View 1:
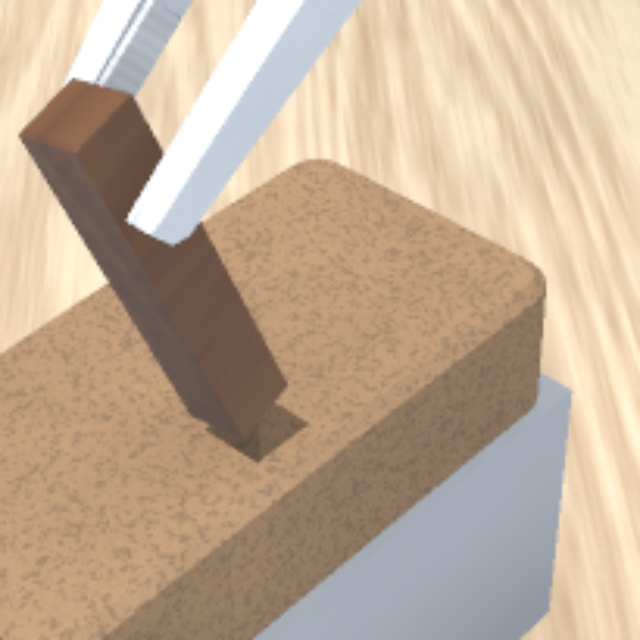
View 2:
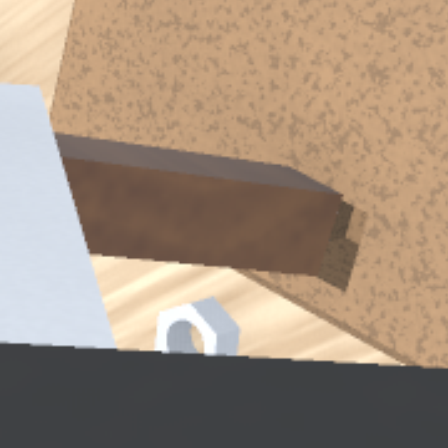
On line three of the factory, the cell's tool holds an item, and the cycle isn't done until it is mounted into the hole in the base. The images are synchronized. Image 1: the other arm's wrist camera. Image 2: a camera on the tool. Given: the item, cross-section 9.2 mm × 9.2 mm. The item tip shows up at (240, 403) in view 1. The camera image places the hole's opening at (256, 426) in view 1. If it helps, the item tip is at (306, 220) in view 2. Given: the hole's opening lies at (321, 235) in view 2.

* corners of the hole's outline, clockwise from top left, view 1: (203, 429), (256, 390), (309, 423), (257, 463)
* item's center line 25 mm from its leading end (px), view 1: (164, 271)
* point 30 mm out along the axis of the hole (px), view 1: (241, 235)
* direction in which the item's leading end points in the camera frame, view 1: [0.29, 0.48, 0.83]
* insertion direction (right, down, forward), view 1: [0.01, 0.61, 0.79]
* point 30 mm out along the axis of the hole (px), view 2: (142, 283)
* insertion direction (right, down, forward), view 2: [0.71, -0.09, 0.70]
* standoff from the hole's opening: 3 mm
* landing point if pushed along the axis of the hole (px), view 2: (322, 216)
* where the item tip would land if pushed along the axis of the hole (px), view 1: (242, 421)

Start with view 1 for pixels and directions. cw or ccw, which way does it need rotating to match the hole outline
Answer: cw

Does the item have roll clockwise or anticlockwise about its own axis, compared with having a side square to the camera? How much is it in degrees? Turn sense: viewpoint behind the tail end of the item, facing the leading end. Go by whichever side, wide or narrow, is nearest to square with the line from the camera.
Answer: 28° anticlockwise

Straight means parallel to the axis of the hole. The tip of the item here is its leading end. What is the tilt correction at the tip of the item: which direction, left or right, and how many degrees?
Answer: Left, 17°

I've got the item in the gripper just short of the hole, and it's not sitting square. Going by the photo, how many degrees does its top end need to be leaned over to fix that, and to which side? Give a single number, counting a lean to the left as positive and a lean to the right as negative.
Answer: -17°

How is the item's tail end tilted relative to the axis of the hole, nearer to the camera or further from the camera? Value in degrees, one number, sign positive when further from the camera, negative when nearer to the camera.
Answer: -6

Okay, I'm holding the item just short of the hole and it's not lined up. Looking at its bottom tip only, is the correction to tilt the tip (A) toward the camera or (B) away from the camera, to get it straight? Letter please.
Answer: A

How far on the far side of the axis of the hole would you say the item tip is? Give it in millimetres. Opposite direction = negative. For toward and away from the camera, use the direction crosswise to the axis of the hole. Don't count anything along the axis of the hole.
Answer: 1

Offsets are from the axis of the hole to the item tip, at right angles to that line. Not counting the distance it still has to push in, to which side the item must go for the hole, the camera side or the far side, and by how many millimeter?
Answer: To the camera side, 1 mm.
